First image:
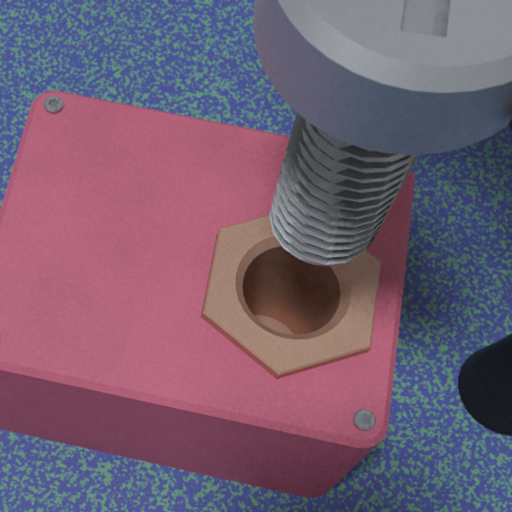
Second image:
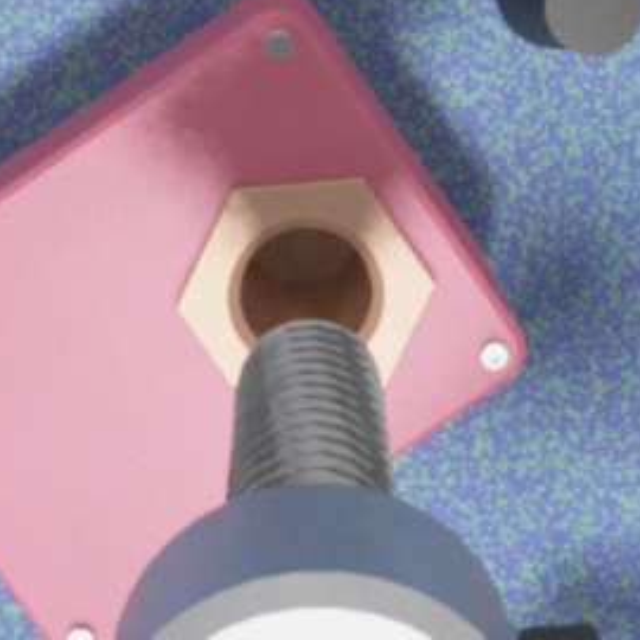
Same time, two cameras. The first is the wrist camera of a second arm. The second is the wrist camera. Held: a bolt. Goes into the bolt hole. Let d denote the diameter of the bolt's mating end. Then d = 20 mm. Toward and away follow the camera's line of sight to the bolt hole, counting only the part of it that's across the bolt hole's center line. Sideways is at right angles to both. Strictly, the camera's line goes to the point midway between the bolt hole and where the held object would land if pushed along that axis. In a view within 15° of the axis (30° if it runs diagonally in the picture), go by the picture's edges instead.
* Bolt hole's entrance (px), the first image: (293, 285)
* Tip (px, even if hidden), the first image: (323, 219)
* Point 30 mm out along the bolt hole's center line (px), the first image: (328, 217)
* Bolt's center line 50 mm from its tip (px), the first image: (388, 57)
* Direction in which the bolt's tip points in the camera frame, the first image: [0.06, 0.33, 0.94]
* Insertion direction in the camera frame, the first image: [-0.01, 0.38, 0.92]
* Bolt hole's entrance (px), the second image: (306, 296)
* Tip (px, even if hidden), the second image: (309, 385)
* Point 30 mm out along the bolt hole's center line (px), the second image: (309, 368)
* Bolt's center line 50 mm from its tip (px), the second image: (313, 623)
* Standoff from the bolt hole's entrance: 0.0313 m
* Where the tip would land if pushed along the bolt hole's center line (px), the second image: (305, 308)
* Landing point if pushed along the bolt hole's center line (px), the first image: (287, 290)
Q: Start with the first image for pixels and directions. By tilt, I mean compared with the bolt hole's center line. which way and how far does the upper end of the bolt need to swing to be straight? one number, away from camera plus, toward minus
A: +5°
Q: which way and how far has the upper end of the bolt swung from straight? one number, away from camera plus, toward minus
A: -5°
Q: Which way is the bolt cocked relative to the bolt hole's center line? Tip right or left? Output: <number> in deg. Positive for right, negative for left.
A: 2
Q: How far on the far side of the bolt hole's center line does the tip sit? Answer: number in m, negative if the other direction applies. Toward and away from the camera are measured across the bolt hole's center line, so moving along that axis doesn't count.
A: -0.0017
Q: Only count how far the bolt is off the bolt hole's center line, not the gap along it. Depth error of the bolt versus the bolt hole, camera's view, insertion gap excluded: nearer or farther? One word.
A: nearer
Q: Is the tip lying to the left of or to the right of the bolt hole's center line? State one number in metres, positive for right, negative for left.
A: -0.0006
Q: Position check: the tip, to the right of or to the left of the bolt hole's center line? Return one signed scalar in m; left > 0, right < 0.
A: 0.0006
